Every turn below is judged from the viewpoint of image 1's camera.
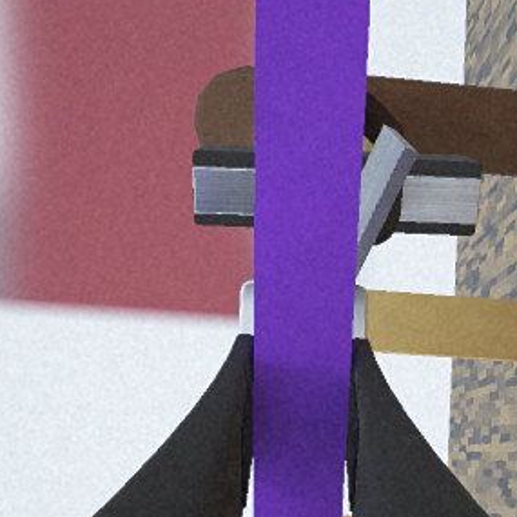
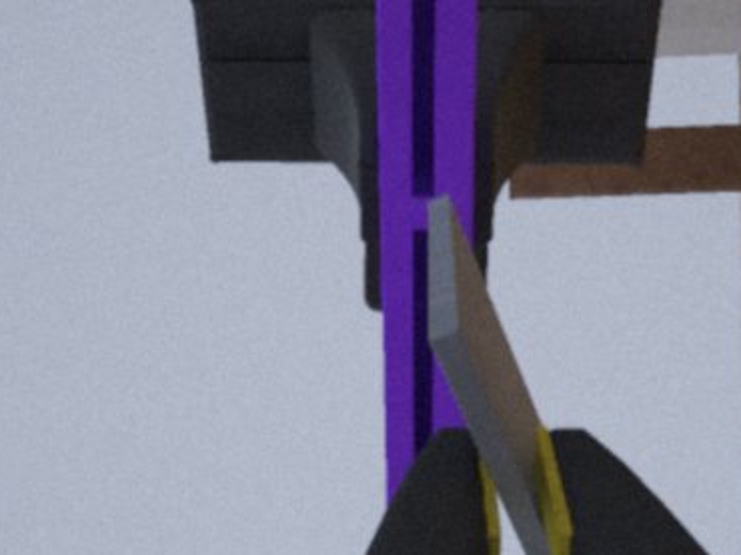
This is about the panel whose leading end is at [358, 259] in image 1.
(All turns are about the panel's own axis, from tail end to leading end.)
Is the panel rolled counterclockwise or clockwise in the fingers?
clockwise
